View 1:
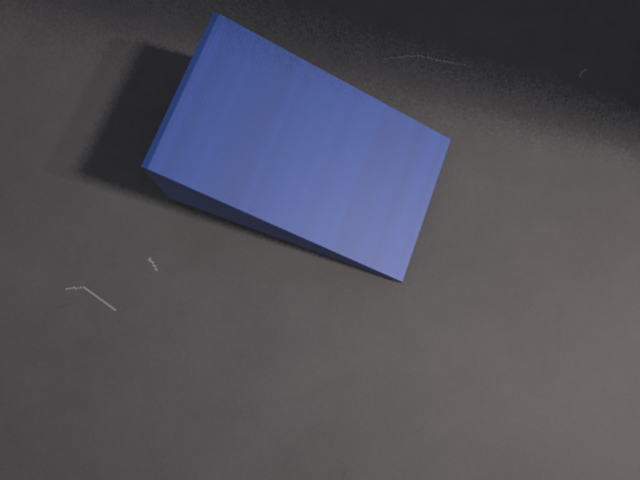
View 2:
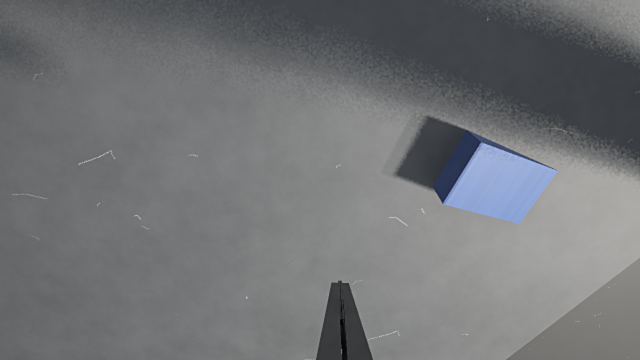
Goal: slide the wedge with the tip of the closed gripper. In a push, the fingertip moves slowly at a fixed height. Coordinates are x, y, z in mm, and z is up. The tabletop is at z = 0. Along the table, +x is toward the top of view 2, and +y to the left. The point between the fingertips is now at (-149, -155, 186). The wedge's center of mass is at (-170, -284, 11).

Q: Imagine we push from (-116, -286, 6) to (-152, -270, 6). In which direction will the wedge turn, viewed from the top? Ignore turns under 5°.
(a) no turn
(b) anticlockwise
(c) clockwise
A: b
